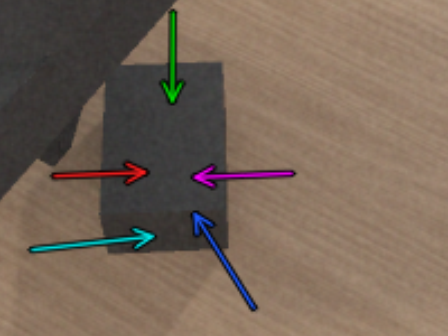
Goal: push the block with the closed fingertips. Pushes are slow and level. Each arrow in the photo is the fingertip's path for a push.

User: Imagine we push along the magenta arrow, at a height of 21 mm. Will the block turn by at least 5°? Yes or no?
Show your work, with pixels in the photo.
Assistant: The push goes from (292, 173) to (195, 177).
In the photo, it goes mostly left.
The center of mass is at (166, 156). Projected to the push's height, it's at (164, 143).
The push's line passes below the center of mass.
Pushing left, below the center of mass, turns it clockwise.
Answer: Yes
